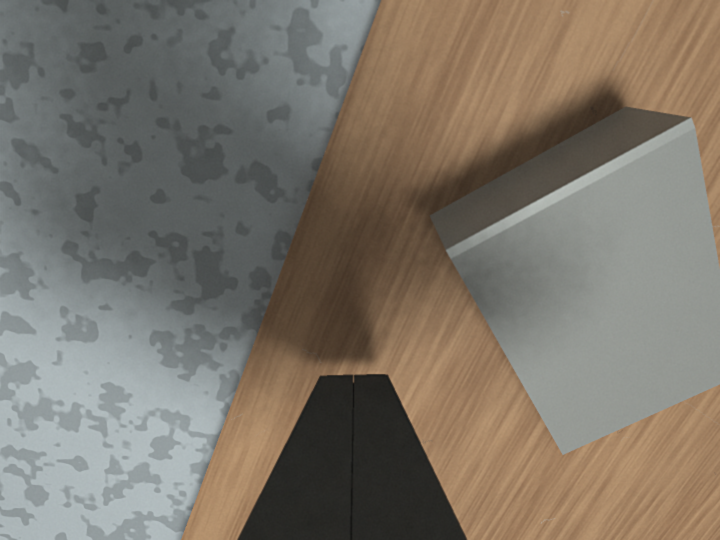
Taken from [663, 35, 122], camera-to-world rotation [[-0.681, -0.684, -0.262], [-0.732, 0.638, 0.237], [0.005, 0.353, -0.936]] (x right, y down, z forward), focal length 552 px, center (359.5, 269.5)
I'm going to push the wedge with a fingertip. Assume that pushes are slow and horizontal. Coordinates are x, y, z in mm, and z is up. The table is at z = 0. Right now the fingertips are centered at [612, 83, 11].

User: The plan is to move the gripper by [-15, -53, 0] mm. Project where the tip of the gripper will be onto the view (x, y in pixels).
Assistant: [580, 286]

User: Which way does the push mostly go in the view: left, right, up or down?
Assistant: right

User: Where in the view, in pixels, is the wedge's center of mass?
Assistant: [586, 277]

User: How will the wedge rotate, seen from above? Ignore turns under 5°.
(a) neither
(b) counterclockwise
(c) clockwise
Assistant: a

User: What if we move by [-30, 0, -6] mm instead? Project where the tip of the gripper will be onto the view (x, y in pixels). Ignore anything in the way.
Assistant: [435, 447]

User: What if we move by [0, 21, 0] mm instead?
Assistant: [291, 436]
